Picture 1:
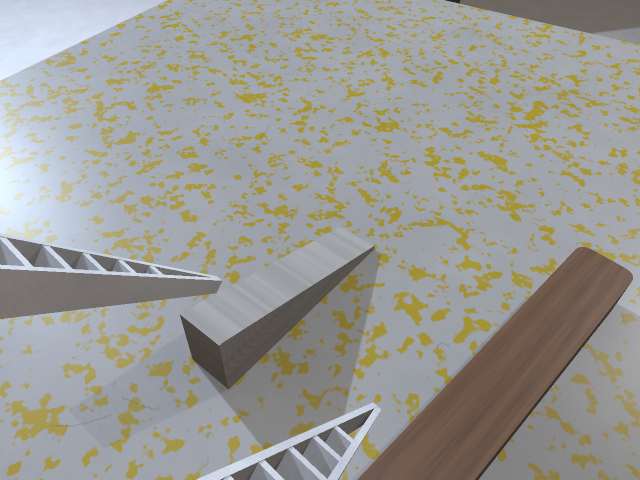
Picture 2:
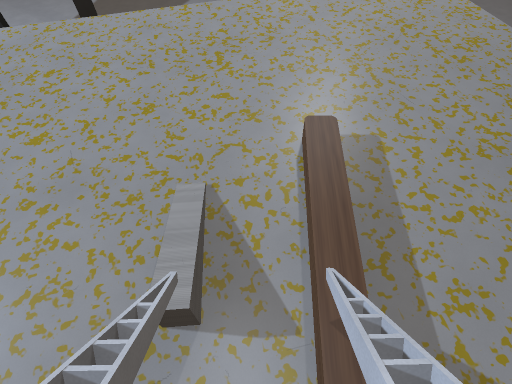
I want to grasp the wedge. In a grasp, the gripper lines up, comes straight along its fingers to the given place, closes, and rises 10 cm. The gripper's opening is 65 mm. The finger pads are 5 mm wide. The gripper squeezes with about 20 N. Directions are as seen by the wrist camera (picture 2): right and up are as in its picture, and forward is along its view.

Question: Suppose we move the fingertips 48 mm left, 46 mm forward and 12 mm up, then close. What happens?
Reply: The fingers miss it, and close on air.

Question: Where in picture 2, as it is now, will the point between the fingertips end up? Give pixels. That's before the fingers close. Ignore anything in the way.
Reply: (170, 233)

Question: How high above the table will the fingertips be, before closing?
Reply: 37 mm

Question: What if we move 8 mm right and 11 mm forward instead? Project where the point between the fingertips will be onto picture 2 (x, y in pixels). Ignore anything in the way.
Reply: (267, 268)

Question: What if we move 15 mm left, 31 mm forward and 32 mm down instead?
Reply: (223, 318)

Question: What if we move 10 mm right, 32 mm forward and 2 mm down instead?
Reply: (270, 262)

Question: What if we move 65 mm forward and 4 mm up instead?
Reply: (252, 241)
